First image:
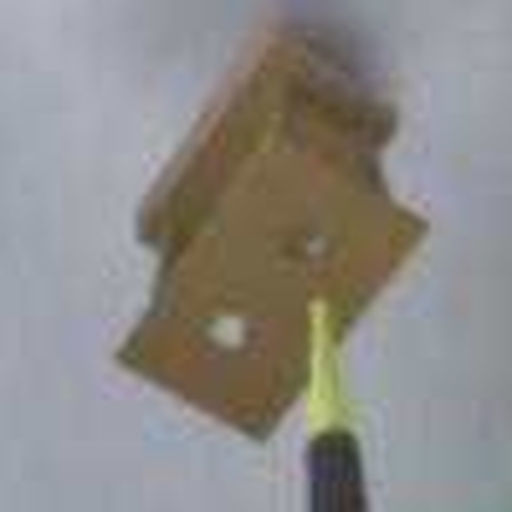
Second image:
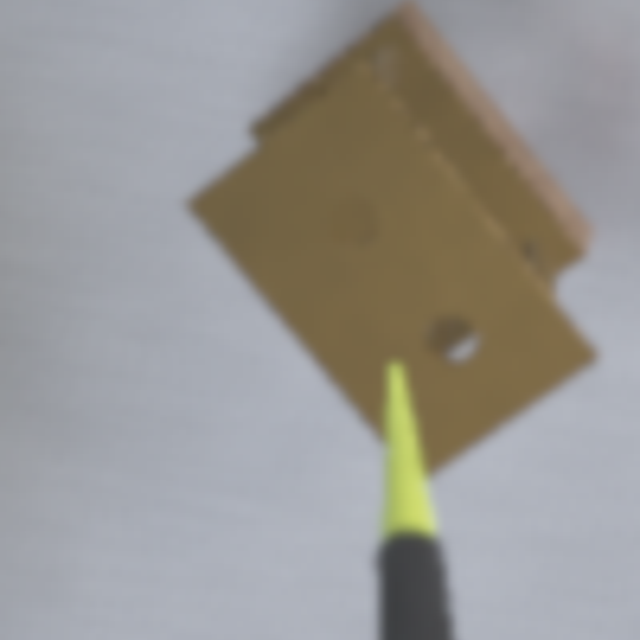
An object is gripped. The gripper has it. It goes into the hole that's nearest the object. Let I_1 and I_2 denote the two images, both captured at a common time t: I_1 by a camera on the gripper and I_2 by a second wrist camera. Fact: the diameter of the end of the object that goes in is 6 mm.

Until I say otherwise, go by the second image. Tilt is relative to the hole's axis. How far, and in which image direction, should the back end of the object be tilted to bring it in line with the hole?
6.1° to the left
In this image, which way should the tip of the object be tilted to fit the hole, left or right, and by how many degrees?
Right, 6.1 degrees
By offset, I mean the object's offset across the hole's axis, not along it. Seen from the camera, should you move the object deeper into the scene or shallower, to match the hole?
Shallower
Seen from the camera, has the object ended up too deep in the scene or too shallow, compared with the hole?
Too deep
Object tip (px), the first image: (319,299)
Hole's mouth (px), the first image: (299,242)
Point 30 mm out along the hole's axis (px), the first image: (306,325)
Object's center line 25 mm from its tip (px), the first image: (325,361)
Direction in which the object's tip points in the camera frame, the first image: [-0.01, -0.26, 0.97]
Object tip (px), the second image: (395,369)
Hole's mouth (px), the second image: (450,340)
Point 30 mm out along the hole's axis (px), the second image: (439,421)
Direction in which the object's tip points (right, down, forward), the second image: [-0.01, -0.26, 0.97]
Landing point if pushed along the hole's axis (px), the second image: (400,346)
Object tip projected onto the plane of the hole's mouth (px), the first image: (317,275)
